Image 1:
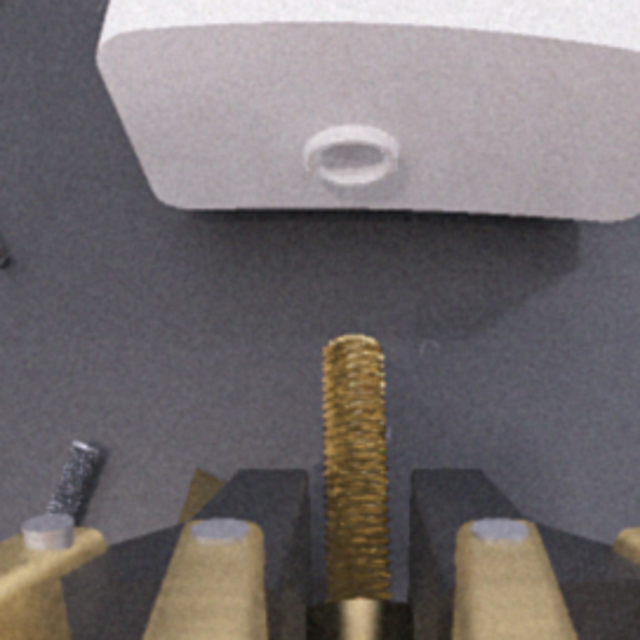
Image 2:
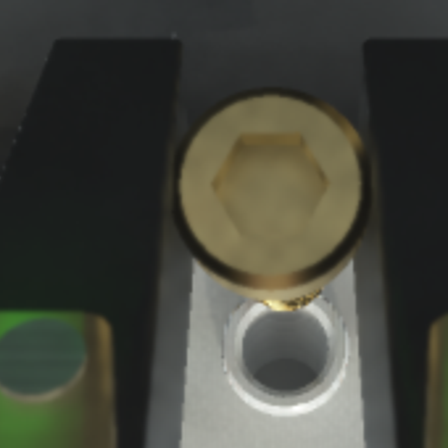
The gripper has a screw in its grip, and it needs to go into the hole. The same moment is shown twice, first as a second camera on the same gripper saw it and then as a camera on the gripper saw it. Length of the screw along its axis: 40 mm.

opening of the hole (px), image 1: (352, 164)
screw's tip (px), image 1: (352, 349)
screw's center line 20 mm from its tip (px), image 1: (356, 496)
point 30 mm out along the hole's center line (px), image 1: (352, 359)
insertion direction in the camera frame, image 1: [-0.01, -0.98, 0.18]
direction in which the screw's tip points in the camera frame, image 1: [-0.03, -0.93, 0.37]
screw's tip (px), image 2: (284, 266)
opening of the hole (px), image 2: (285, 345)
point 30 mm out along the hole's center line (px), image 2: (284, 252)
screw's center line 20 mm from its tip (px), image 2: (279, 233)
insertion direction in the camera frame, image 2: [0.01, 0.51, 0.86]
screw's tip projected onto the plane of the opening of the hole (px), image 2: (285, 353)
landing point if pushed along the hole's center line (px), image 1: (352, 161)
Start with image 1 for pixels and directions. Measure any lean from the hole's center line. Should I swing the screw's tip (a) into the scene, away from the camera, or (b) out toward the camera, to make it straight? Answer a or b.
b
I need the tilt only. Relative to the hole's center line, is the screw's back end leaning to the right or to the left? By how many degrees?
1.0° right
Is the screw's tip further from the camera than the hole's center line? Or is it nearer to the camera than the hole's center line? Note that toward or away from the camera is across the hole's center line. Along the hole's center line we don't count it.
nearer
